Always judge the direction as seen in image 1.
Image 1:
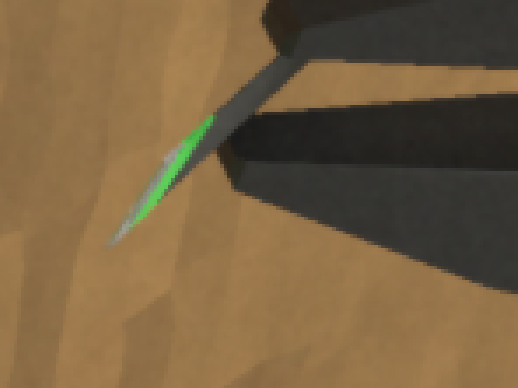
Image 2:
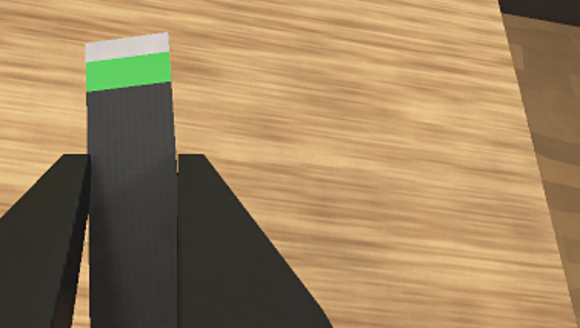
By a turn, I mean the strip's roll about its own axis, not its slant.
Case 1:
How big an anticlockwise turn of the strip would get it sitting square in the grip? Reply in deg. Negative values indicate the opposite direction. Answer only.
10

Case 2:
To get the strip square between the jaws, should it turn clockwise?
No
